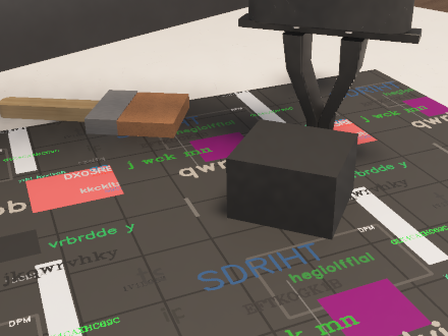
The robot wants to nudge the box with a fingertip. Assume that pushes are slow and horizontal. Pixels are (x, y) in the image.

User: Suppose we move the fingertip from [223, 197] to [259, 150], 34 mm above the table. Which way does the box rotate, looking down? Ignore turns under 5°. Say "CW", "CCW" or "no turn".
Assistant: CW
